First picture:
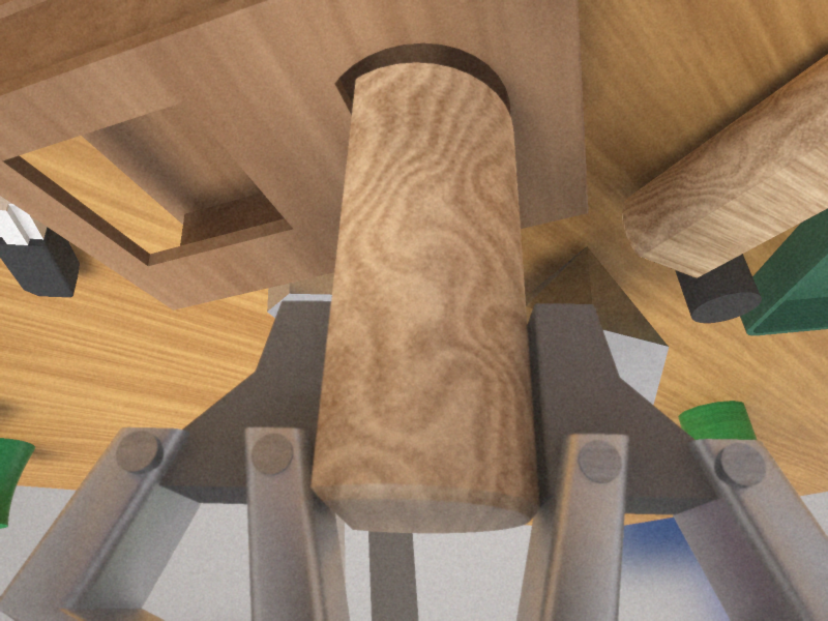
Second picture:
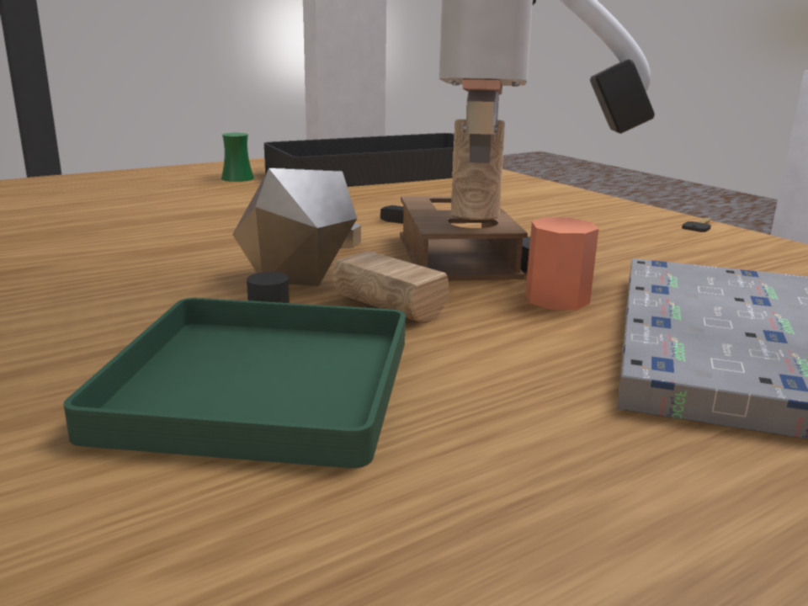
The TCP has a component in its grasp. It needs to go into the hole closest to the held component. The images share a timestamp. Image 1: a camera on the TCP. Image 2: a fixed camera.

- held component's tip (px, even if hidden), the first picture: x=418, y=137
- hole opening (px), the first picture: x=416, y=126
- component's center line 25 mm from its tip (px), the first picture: x=414, y=258
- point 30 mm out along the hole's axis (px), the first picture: x=431, y=268
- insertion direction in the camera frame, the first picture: [-0.08, -0.88, 0.47]
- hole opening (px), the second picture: x=473, y=221
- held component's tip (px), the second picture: x=475, y=216
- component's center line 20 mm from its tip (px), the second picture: x=476, y=186
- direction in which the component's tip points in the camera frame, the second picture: [-0.02, 0.97, 0.26]
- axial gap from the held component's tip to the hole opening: 3.6 mm
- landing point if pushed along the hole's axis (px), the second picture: x=474, y=221
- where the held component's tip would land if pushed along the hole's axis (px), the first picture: x=416, y=121

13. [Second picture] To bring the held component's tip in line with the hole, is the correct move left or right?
left

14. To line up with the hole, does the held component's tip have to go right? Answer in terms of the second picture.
no

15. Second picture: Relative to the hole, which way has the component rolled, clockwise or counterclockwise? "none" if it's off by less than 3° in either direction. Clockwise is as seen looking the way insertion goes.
clockwise

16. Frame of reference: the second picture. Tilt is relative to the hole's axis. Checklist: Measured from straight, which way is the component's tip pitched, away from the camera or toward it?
The tip is pitched 6° toward the camera.

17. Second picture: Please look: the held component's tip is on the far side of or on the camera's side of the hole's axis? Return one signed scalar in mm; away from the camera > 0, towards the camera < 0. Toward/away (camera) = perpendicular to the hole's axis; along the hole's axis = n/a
-0.2
